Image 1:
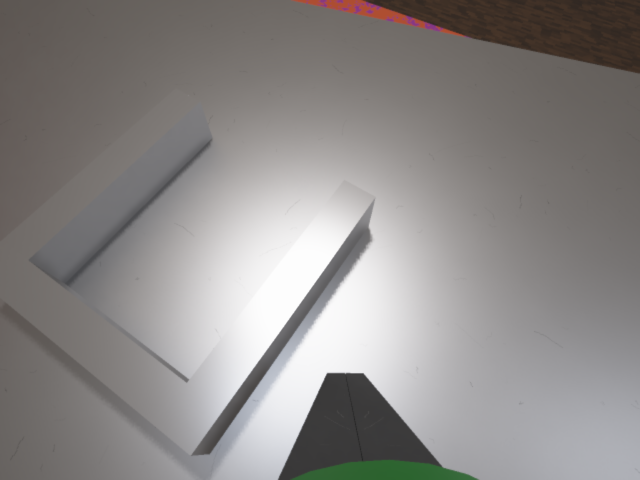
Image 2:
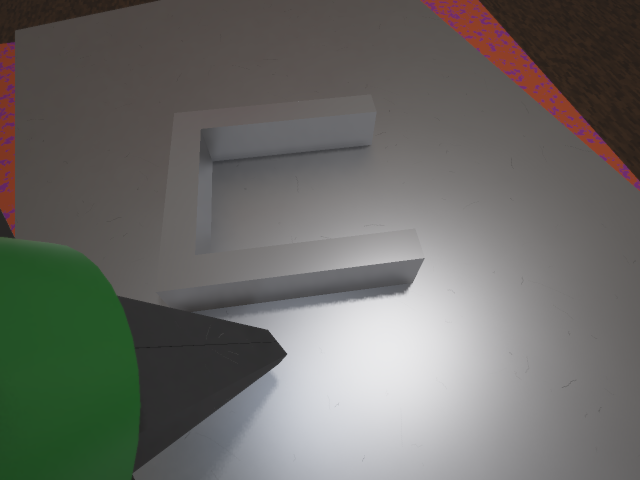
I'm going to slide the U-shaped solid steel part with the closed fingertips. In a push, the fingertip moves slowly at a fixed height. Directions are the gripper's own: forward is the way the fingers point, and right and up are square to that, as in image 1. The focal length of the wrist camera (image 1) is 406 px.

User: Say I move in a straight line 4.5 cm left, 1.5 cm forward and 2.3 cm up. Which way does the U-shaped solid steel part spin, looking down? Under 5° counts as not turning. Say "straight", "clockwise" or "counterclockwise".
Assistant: straight
